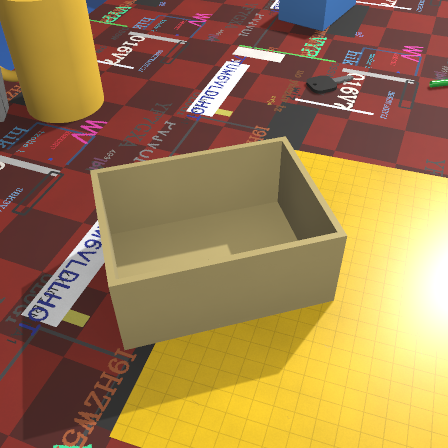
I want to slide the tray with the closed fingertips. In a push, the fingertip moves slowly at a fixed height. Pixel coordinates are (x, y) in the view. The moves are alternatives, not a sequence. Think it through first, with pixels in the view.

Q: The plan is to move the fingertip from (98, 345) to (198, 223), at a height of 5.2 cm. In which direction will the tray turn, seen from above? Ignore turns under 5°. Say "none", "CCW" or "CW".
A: Center of mass: (211, 242)
Looking along the push, its line passes 0.1 cm right of the center of mass.
The fingertip meets that side 44° from head-on, so it slides along it, and the force ends up left of the center of mass.
That turns it clockwise.
Answer: CW

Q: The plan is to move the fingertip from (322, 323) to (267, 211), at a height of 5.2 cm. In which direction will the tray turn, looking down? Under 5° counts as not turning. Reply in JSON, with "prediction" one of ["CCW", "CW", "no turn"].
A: Center of mass: (211, 242)
Looking along the push, its line passes 3.1 cm right of the center of mass.
Pushing on the right turns it counterclockwise.
Answer: {"prediction": "CCW"}

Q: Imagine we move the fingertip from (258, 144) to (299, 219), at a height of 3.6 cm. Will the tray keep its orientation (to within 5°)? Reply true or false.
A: Center of mass: (211, 242)
Looking along the push, its line passes 5.5 cm left of the center of mass.
Pushing on the left turns it clockwise.
Answer: false

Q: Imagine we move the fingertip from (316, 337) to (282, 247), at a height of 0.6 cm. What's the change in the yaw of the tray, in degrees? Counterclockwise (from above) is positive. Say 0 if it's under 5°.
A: Center of mass: (211, 242)
Looking along the push, its line passes 4.7 cm right of the center of mass.
Pushing on the right turns it counterclockwise.
Answer: 36

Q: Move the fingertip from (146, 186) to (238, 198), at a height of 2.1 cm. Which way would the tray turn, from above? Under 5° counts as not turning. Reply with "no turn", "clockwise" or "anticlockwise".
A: Center of mass: (211, 242)
Looking along the push, its line passes 4.7 cm left of the center of mass.
Pushing on the left turns it clockwise.
Answer: clockwise

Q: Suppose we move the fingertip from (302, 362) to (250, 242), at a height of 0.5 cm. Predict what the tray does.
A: Center of mass: (211, 242)
Looking along the push, its line passes 2.9 cm right of the center of mass.
Pushing on the right turns it counterclockwise.
Answer: It slides, and turns counterclockwise by about 40° (seen from above).
